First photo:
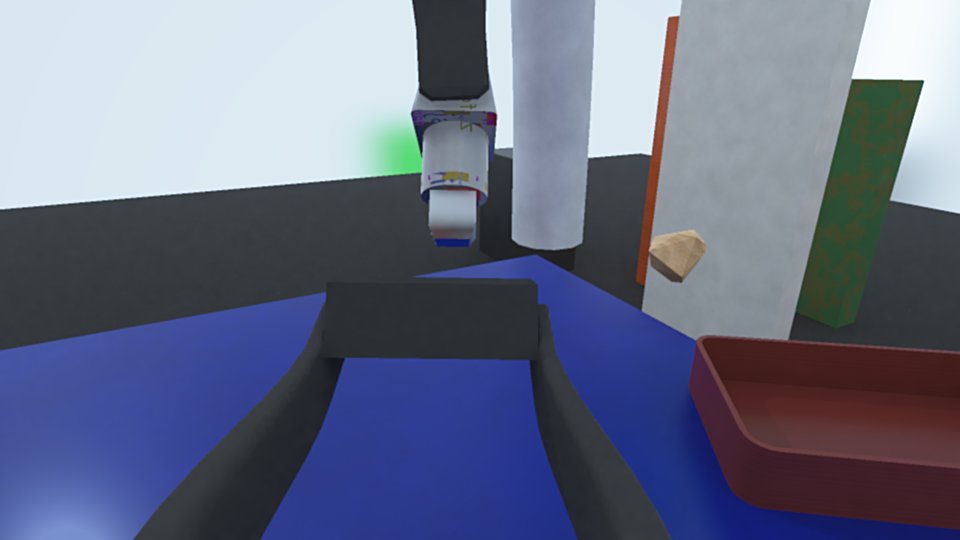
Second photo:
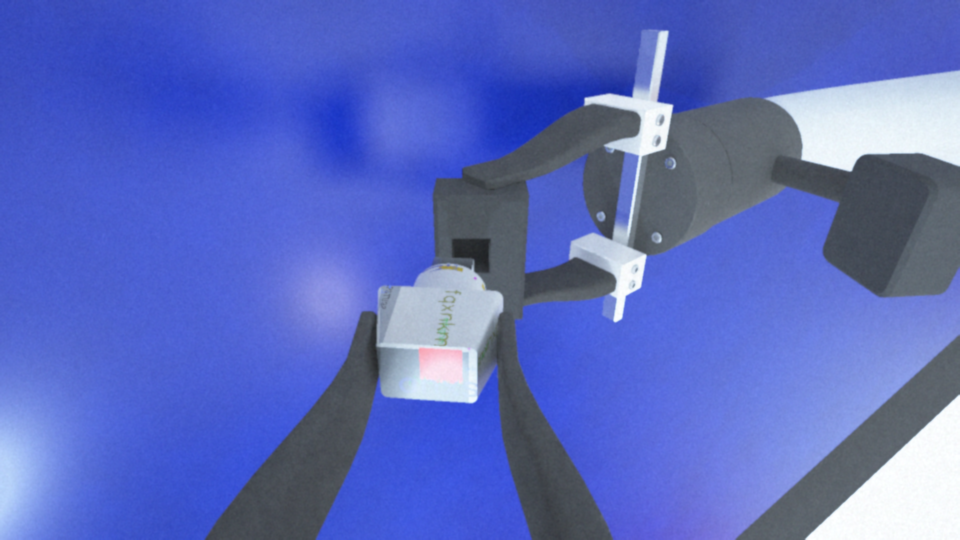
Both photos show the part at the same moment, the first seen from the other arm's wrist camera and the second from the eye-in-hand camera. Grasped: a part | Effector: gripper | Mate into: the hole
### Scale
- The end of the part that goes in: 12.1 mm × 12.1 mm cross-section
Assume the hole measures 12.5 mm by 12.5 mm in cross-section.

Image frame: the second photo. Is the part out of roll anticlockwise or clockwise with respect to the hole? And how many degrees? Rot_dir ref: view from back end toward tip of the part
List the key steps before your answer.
Across its tip, its midline runs from [441, 270] to [470, 271]
Matched to the hole, that would run from [441, 270] to [470, 271]
So it's rolled about 0°
Answer: 0 degrees
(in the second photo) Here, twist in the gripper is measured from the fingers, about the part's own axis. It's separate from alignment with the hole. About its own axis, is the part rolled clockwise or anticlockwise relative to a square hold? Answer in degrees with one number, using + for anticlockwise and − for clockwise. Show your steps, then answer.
Across its tip, its midline runs from [441, 270] to [470, 271]
Square in the fingers, that would run from [441, 270] to [470, 271]
So it's rolled about 0°
Answer: 0
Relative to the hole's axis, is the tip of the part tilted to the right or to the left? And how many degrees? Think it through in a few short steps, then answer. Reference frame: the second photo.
Tip at [455, 270]
30 mm back along its center line: [440, 324]
If it were straight, that would be at [451, 326]
The difference has a component of 10.1 px to the left
At about 3.84 px/mm, that's 10.1 / 3.84 = 2.6 mm
Its back end leans asin(2.6 / 30) = 5° that way, so its tip points to the right
Answer: right, 5 degrees
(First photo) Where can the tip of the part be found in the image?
[452, 242]
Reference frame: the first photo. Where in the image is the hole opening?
[448, 283]
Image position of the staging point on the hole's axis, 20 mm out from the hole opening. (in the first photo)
[450, 207]
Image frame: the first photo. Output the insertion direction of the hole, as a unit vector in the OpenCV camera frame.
[-0.01, 0.99, -0.11]
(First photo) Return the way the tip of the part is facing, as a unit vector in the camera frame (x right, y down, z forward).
[-0.02, 0.98, -0.19]
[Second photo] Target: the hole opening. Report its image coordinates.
[471, 256]
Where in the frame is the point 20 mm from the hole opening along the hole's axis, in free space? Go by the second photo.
[470, 286]
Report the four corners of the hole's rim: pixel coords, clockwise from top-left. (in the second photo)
[451, 238], [490, 239], [489, 272], [452, 272]
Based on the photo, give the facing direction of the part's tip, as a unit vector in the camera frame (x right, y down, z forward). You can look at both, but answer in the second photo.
[0.09, -0.47, 0.88]
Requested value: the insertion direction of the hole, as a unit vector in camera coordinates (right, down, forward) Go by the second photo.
[0.00, -0.48, 0.88]
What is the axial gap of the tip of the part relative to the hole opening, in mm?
11.4 mm
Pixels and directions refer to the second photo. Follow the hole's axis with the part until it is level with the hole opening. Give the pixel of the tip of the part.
[457, 254]
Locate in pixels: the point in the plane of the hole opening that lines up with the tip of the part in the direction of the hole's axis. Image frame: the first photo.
[451, 285]
